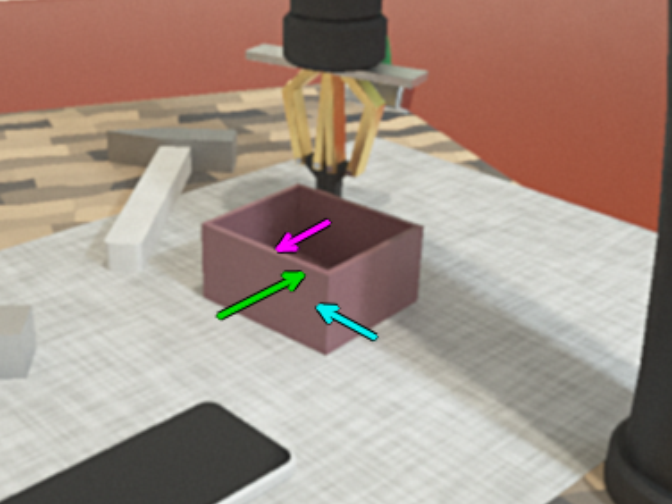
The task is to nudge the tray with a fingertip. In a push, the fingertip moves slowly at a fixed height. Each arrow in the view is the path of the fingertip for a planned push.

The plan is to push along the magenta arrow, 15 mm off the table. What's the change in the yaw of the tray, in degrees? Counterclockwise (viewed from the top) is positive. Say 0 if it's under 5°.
20
